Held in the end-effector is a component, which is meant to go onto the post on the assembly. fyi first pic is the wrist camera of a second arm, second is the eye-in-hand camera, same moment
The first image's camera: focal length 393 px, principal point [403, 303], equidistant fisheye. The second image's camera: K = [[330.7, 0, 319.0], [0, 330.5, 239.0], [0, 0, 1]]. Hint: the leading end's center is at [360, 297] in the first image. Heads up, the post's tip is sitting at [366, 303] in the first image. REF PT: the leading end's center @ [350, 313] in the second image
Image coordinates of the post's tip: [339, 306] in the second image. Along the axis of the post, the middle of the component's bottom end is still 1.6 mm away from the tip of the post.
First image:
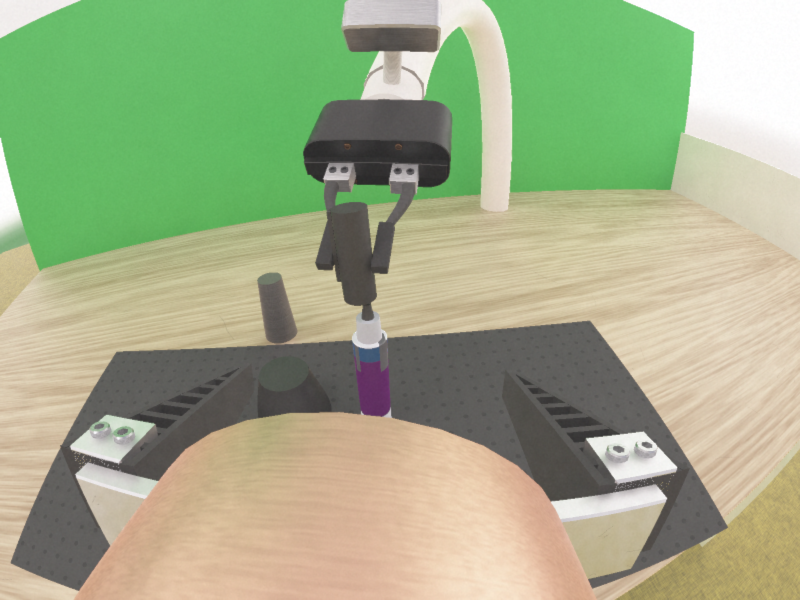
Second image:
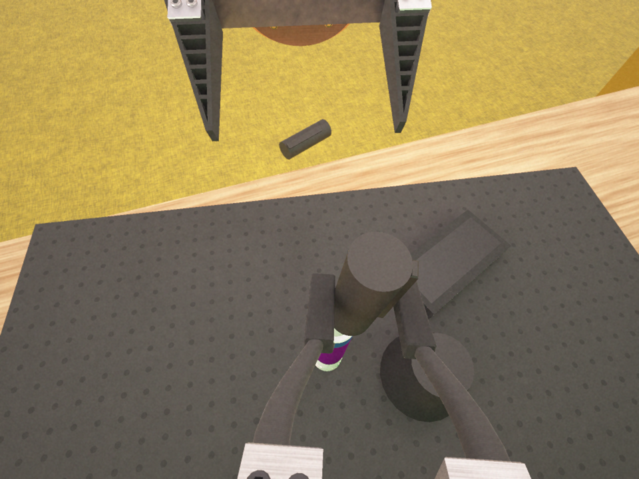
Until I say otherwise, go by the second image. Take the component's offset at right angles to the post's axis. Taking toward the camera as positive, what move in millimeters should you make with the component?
-2.5 mm

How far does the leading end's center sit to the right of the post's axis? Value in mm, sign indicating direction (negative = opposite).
5.3

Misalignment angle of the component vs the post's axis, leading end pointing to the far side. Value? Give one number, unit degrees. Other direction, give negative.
0

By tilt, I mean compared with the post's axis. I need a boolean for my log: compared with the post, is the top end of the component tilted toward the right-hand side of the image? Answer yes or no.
yes
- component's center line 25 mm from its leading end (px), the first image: [355, 258]
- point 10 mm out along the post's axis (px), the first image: [365, 288]
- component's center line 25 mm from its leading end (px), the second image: [360, 294]
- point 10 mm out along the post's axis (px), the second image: [341, 298]
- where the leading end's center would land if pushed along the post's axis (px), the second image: [349, 314]
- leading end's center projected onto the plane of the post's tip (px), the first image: [360, 299]
